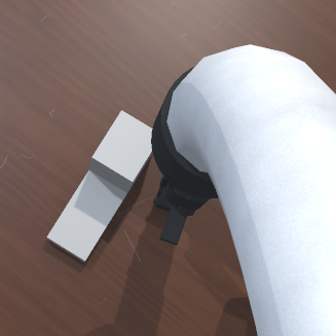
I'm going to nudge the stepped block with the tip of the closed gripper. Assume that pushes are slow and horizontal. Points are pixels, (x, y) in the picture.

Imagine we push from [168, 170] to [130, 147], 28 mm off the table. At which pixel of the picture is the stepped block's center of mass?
[114, 169]

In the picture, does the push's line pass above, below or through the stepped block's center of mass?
Above it

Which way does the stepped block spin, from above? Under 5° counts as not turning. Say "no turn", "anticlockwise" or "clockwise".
anticlockwise
